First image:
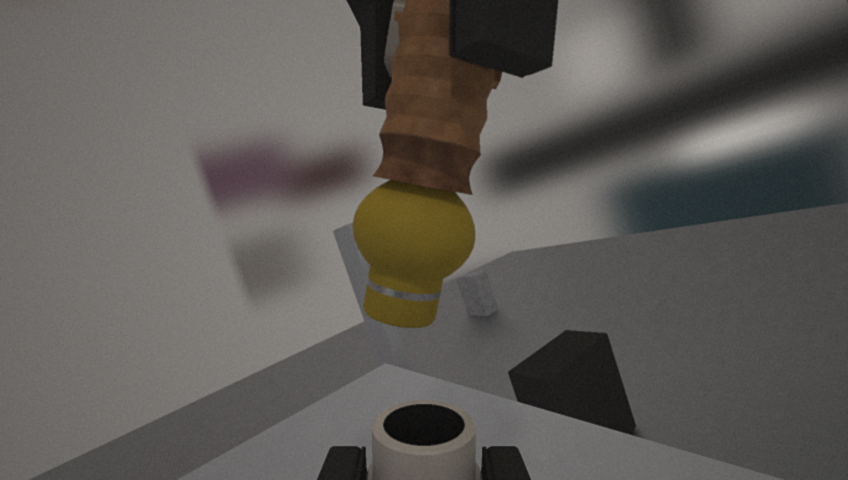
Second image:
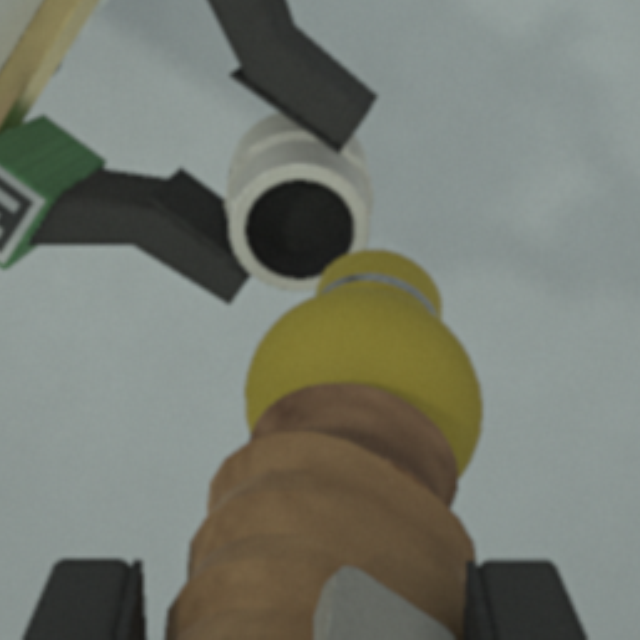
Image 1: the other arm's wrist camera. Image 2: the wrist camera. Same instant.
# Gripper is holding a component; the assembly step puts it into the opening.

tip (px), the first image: (399,314)
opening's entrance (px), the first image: (424,422)
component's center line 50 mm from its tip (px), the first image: (436,109)
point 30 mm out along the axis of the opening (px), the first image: (424,292)
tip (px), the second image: (378,300)
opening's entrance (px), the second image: (299,230)
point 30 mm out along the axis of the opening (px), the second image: (300,327)
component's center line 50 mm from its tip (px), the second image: (328,606)
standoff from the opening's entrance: 23 mm
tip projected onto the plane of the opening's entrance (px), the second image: (367,230)
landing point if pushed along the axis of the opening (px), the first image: (399,403)

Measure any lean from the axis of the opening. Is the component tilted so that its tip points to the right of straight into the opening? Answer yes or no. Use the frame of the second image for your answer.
yes

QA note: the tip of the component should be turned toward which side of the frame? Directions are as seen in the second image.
Left

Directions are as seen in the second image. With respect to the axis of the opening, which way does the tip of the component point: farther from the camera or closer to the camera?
closer

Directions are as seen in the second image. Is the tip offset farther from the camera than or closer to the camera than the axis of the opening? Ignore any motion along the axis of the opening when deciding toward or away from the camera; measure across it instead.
farther
